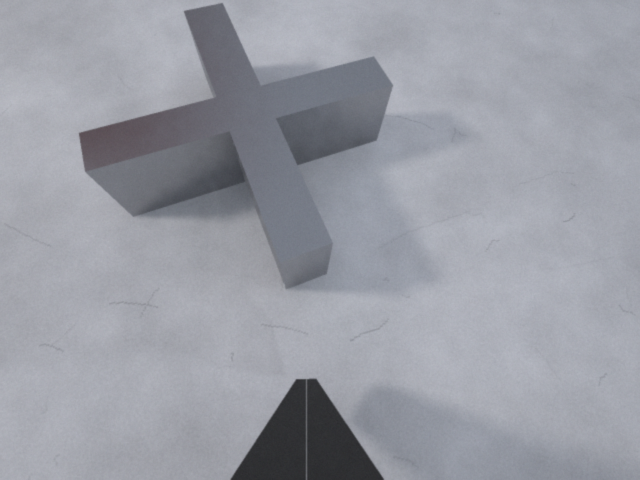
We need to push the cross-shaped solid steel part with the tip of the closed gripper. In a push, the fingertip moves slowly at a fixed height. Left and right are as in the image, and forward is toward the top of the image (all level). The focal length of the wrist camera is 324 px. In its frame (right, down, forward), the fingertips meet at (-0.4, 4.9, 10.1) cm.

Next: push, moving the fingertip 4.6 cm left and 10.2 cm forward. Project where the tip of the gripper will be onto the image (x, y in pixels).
(202, 134)

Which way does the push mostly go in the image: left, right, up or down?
up

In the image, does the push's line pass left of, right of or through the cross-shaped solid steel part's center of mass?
Left of it

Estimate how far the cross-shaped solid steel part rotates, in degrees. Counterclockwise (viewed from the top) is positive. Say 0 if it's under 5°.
-19
